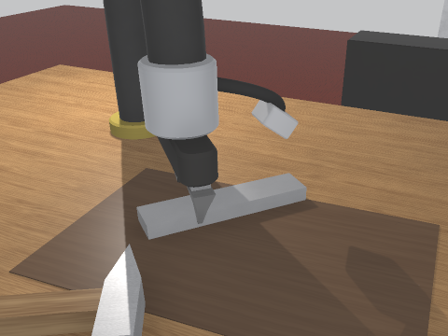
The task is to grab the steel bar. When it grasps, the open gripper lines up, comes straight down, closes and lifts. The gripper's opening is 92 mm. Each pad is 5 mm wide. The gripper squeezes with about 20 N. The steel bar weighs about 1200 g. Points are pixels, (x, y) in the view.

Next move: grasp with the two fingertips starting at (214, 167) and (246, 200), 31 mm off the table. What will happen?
The fingers miss it, and close on air.
